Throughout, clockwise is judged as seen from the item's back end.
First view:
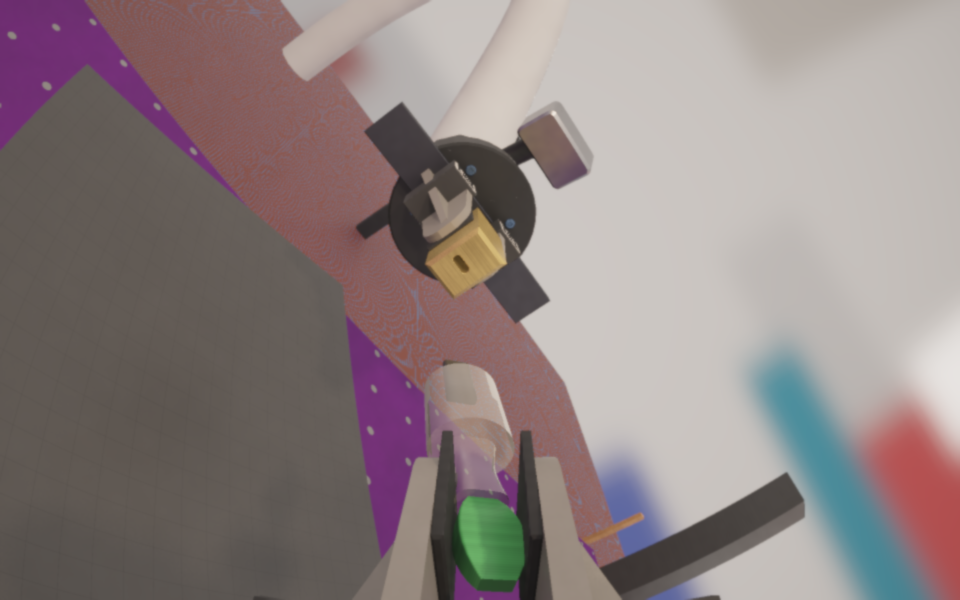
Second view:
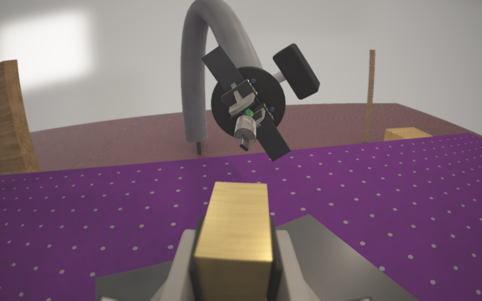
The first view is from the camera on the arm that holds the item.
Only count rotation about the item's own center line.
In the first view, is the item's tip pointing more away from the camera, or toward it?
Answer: away

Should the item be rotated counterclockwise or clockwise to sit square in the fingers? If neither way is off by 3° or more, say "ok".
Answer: counterclockwise

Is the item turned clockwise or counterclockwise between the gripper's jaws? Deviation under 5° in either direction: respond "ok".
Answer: clockwise
